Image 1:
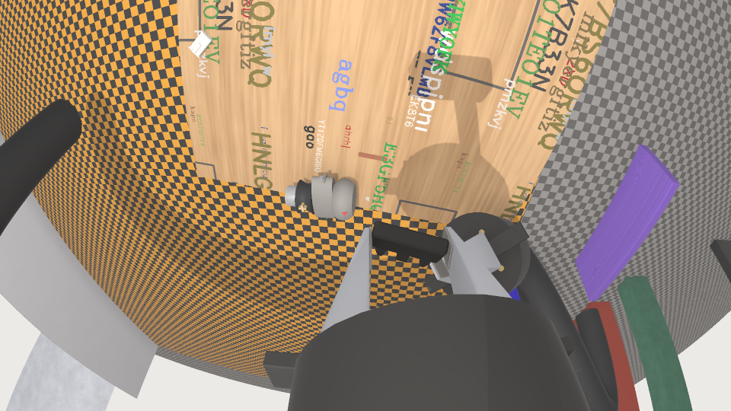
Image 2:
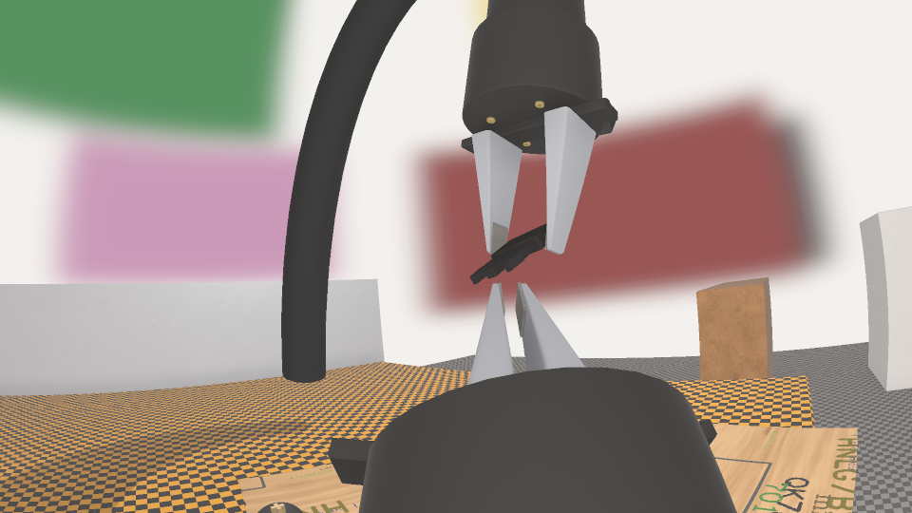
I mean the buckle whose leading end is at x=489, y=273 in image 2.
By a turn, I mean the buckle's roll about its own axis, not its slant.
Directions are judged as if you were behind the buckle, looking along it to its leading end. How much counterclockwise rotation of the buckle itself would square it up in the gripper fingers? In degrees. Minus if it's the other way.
16
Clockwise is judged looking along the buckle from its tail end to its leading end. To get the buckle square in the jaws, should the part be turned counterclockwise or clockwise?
counterclockwise
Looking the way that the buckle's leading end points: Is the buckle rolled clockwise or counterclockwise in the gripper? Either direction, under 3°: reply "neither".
clockwise
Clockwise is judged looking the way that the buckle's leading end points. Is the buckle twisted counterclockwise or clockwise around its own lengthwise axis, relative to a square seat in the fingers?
clockwise
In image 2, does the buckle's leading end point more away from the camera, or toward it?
toward
